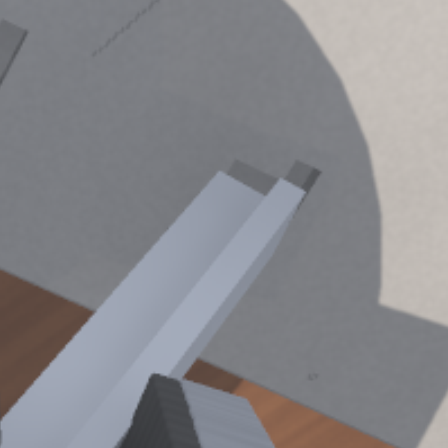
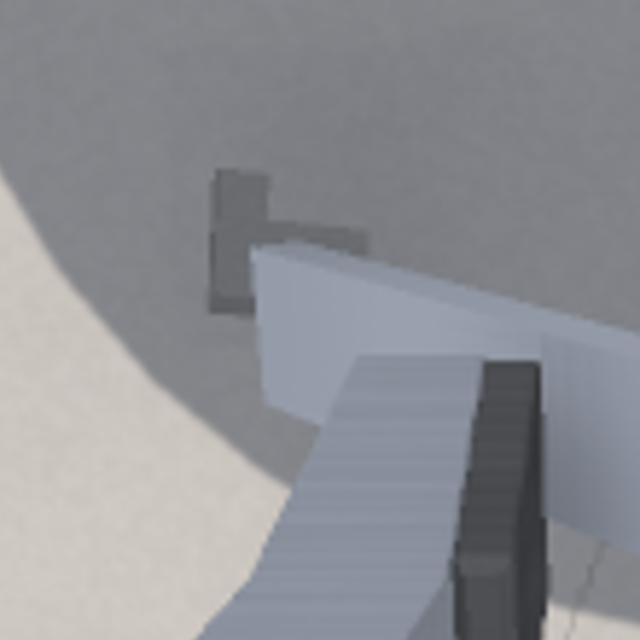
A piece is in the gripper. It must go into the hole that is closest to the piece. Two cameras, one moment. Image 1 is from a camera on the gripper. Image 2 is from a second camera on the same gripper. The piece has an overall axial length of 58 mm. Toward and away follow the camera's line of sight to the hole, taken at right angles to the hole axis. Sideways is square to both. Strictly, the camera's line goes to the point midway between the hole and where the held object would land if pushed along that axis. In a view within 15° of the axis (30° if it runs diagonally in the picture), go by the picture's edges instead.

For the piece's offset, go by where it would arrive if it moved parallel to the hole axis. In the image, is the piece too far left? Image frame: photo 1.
Yes
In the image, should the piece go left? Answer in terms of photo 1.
No
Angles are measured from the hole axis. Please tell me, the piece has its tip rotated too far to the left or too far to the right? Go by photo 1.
Too far to the right.
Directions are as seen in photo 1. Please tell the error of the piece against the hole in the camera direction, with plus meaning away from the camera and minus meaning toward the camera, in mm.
-2.4 mm
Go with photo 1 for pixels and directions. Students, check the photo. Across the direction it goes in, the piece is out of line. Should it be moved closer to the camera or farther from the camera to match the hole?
Farther
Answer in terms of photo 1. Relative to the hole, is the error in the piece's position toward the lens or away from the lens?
Toward the lens
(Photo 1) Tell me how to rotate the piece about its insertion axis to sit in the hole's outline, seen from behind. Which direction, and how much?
Clockwise, 7 degrees
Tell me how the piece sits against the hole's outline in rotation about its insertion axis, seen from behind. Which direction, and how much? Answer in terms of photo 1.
Counterclockwise, 7 degrees
